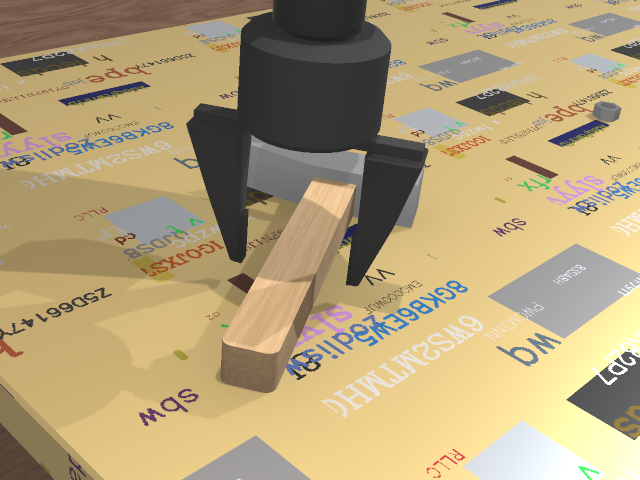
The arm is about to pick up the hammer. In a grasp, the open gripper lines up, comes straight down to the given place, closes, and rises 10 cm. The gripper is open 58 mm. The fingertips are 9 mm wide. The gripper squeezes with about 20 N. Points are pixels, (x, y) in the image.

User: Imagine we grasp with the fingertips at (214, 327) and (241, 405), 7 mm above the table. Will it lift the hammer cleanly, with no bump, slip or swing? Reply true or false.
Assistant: false
